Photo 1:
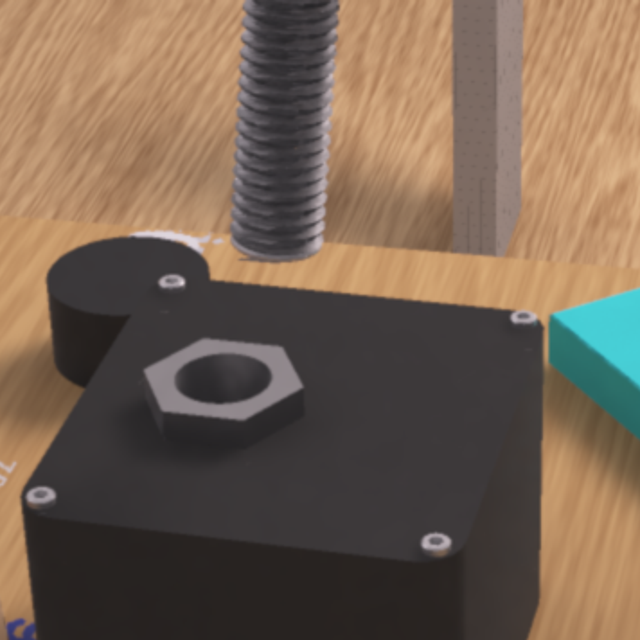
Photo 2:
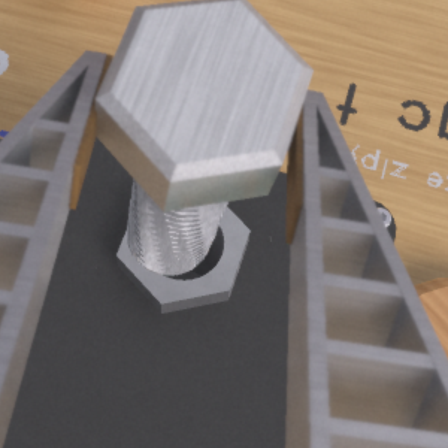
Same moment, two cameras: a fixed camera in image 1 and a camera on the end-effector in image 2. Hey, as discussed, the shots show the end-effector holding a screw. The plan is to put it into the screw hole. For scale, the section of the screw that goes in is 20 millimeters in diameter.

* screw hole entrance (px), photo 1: [223, 378]
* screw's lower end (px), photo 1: [275, 244]
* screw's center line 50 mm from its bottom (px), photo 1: [290, 15]
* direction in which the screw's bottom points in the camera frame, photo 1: [-0.08, 0.87, 0.49]
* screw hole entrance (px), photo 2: [184, 242]
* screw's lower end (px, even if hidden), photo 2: [169, 235]
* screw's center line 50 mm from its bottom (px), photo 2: [189, 157]
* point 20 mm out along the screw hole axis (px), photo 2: [185, 211]
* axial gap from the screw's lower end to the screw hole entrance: 34 mm
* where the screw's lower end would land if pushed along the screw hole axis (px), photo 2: [169, 287]
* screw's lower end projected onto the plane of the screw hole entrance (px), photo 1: [282, 383]

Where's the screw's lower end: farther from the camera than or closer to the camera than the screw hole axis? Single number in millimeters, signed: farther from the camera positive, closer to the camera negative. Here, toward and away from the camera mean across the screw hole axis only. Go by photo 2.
-13

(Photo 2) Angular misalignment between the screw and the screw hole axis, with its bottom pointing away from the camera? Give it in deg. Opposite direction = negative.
+6

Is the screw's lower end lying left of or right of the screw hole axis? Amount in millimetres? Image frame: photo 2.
left, 4 mm

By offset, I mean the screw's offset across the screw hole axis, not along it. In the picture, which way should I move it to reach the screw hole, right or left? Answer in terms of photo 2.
right

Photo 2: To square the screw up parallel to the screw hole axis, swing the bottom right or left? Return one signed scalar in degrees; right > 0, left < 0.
+4

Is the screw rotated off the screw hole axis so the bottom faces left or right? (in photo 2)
left

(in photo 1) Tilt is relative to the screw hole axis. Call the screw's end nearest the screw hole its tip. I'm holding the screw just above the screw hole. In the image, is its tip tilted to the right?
No

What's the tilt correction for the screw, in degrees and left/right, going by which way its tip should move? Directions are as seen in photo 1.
6° right
